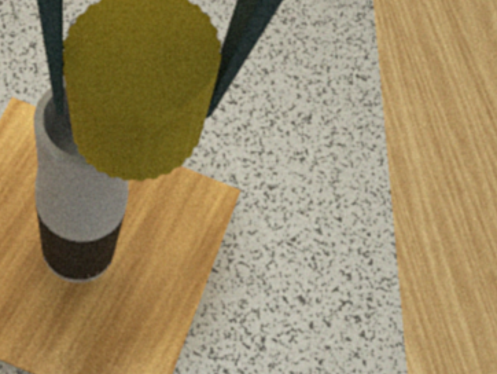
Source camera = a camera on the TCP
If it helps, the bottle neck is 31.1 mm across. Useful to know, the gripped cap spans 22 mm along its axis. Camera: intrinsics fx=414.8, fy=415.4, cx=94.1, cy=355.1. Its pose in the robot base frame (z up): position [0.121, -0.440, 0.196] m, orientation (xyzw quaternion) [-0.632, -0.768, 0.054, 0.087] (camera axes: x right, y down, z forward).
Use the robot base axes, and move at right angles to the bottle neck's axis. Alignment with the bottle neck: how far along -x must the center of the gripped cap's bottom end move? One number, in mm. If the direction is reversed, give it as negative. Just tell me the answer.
+2.6
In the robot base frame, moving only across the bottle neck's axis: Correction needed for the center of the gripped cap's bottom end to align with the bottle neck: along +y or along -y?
-y
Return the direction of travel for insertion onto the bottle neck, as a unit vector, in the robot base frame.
[0.00, 0.00, -1.00]
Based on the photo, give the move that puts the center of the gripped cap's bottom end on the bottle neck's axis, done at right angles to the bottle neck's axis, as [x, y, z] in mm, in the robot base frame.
[-2.6, -14.9, 0.0]
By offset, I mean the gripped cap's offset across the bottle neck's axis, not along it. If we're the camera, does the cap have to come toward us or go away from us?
away from us
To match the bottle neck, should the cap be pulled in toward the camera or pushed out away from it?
Pushed out
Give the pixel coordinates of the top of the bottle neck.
[86, 120]
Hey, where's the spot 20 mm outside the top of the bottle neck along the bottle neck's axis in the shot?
[89, 60]
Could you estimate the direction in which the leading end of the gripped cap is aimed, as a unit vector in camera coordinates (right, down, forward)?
[0.06, 0.23, 0.97]
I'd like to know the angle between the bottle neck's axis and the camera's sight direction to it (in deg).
41°
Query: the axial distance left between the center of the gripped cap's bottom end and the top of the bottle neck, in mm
5.4 mm
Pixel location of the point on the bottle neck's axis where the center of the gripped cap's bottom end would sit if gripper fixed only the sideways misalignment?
[86, 105]
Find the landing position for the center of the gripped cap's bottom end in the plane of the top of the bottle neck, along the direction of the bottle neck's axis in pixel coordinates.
[133, 138]
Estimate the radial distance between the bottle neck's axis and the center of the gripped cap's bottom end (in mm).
15.1 mm
